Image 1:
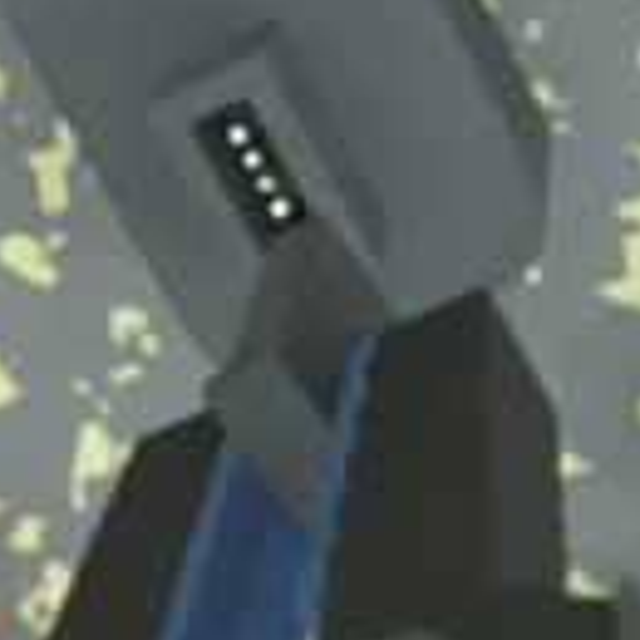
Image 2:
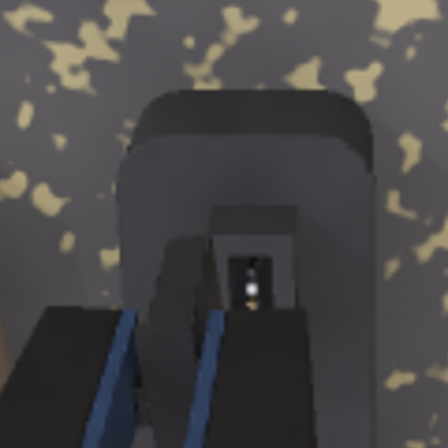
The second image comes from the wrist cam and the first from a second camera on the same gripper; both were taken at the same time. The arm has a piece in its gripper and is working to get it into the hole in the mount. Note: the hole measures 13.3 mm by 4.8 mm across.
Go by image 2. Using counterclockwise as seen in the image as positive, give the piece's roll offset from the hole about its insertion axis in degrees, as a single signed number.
7
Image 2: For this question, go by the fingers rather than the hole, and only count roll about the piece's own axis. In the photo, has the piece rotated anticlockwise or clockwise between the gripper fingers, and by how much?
It has rotated 7° anticlockwise between the fingers.
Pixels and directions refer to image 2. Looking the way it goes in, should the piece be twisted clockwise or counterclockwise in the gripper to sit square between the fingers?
It should be twisted clockwise in the gripper.
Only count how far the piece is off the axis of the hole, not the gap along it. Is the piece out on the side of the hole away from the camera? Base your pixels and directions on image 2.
No
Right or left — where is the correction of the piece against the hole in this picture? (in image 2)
Right
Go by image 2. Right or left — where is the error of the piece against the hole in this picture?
Left
